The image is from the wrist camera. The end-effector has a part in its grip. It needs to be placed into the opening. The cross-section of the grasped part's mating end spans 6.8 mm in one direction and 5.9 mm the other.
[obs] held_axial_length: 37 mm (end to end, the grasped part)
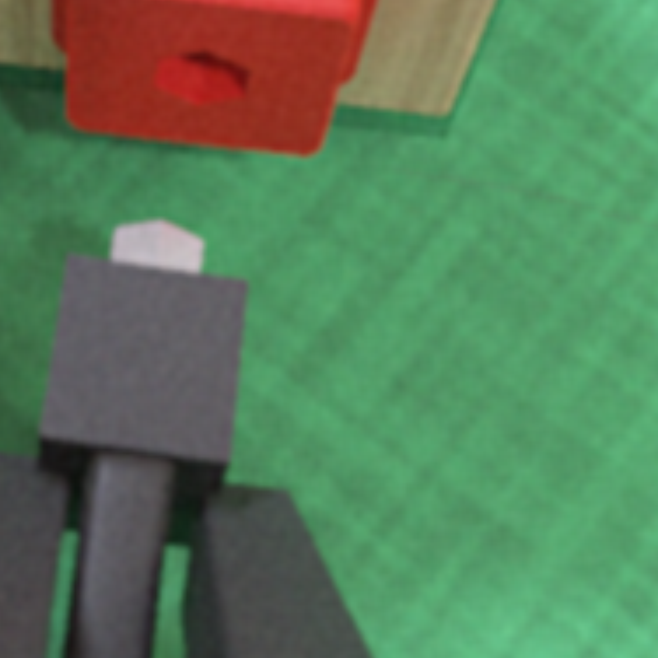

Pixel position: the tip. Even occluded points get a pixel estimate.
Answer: (157,245)
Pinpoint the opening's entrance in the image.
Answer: (202,78)
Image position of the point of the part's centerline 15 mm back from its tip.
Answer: (131,446)
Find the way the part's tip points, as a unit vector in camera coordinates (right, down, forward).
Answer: [0.12, -0.89, 0.45]
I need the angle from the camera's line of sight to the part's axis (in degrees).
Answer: 58
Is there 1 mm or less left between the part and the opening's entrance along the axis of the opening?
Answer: no
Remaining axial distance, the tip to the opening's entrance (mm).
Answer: 11.5 mm
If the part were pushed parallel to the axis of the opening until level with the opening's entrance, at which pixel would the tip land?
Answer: (175,96)
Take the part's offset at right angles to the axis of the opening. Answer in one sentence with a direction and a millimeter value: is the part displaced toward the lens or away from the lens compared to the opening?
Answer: It is displaced 2.9 mm away from the lens.
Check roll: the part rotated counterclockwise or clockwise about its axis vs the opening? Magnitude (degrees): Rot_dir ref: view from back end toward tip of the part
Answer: 2° clockwise
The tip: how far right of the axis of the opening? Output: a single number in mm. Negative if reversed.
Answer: -1.7
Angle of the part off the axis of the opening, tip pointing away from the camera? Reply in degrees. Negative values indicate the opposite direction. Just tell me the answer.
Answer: 7
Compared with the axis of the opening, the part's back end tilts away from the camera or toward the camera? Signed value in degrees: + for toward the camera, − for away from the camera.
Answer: 7
